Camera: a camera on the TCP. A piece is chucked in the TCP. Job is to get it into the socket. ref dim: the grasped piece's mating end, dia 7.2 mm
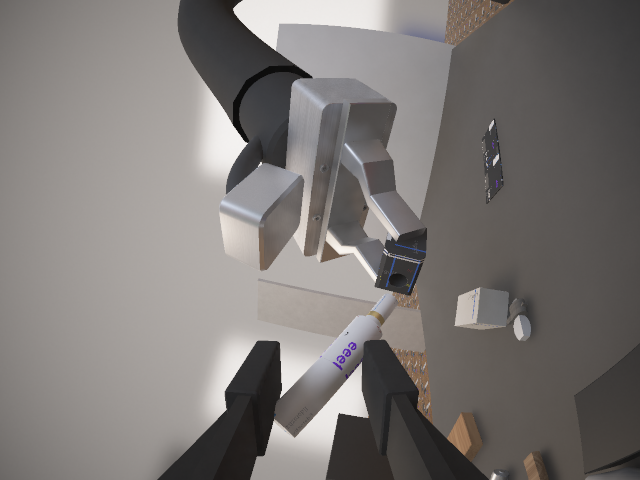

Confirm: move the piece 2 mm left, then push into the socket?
No. That move goes the wrong way. Tilt the piece's tail end 23° right and 4° toward the camera, pivoting on its tip. Move the piece 2 mm right. Then push it straight in.
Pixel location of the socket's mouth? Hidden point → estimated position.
(398, 280)
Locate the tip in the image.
(390, 299)
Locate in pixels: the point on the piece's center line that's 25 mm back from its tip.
(355, 343)
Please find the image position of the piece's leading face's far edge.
(389, 305)
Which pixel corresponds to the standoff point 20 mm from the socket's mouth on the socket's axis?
(391, 315)
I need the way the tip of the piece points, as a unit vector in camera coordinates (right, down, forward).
[0.64, -0.54, 0.55]
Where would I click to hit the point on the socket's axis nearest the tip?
(394, 300)
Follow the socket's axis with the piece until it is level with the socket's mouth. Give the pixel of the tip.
(394, 280)
